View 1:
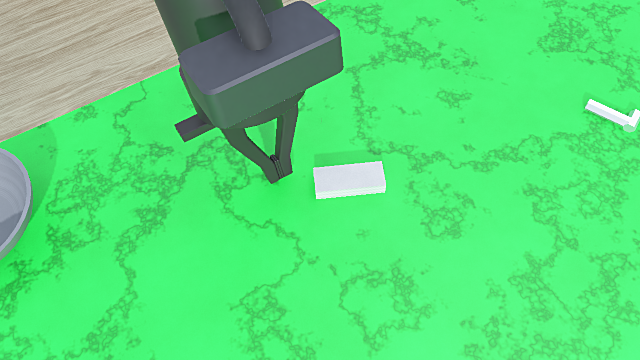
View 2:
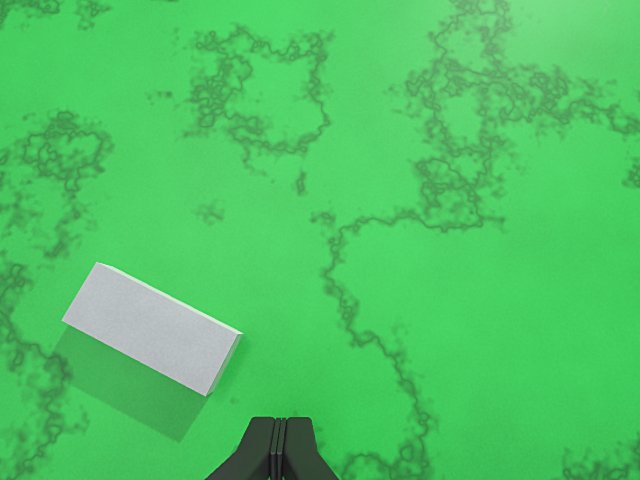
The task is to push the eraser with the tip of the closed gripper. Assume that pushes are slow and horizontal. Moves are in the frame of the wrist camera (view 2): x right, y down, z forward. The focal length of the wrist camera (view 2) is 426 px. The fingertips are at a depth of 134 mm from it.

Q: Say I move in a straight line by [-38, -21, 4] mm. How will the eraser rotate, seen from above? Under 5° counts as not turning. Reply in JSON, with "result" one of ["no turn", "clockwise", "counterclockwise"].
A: {"result": "clockwise"}

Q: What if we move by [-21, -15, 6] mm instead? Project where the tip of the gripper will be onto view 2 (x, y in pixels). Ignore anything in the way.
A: [219, 376]

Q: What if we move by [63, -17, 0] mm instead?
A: [483, 377]
